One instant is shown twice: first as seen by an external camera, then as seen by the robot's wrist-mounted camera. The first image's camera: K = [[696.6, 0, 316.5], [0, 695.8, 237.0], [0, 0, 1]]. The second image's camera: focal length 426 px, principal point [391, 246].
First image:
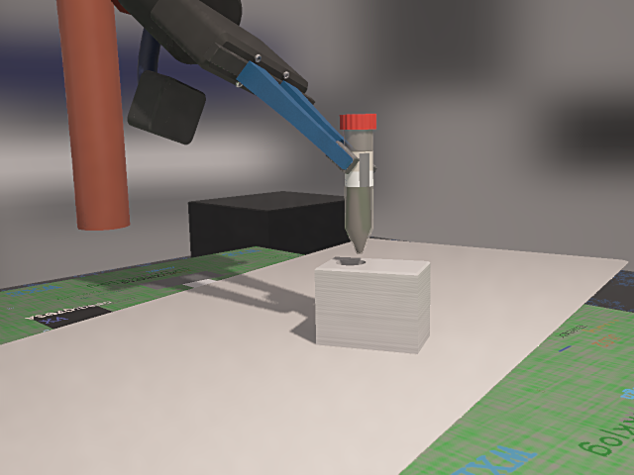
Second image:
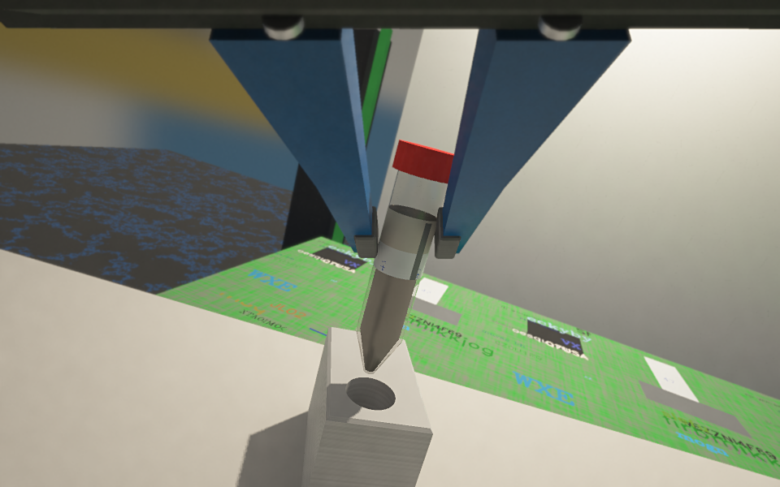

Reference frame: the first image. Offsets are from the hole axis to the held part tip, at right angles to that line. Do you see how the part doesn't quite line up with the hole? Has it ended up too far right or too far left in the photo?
It's ended up too far right.
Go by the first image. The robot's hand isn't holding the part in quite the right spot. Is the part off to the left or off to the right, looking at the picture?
It's off to the right.
